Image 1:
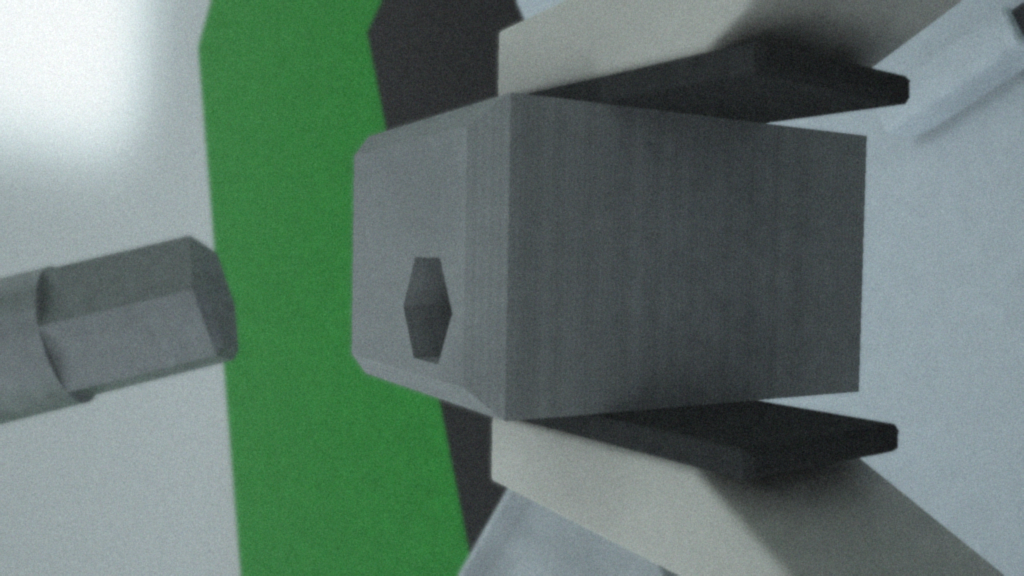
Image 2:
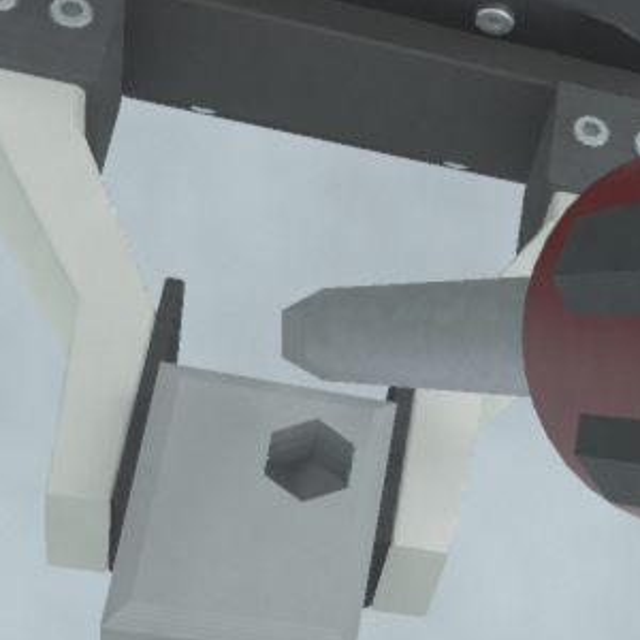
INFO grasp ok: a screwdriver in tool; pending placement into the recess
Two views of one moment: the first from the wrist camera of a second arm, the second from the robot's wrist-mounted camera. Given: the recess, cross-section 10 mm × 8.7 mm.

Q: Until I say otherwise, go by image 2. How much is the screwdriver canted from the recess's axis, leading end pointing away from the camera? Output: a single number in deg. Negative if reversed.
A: 22.8

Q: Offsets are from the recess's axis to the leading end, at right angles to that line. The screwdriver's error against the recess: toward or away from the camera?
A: Away

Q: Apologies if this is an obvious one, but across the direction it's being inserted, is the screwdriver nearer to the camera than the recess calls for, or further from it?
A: further
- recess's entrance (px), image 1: (426, 309)
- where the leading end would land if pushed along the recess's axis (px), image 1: (459, 296)

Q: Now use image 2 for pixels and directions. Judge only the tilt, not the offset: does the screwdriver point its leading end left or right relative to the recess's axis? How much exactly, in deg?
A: left, 15.4°

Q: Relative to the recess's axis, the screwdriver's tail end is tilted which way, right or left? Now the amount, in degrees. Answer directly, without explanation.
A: right, 15.4°
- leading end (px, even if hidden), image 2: (321, 334)
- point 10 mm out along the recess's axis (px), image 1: (308, 310)

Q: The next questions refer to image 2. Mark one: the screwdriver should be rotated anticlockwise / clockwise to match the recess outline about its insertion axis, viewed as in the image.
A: clockwise

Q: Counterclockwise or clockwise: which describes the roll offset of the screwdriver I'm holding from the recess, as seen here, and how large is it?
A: Counterclockwise, 13.9°.
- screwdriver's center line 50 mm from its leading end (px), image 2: (498, 336)
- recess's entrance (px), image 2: (310, 459)

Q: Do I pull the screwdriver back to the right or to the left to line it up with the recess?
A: right

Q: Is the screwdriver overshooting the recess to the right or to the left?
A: left
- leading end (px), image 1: (220, 297)
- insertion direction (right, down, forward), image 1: [0.87, 0.00, 0.49]
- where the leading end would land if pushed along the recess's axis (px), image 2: (306, 405)
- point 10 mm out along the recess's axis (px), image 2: (318, 423)
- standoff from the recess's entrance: 17.9 mm
